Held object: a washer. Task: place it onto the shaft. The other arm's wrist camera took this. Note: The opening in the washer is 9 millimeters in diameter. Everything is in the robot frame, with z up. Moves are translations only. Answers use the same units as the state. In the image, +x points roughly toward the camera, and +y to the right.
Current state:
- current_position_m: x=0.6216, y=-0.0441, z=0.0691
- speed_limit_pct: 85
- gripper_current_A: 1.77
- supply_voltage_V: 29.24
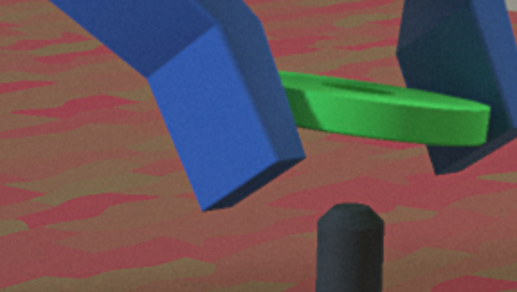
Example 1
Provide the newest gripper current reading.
1.77 A
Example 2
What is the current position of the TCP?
x=0.6216, y=-0.0441, z=0.0691
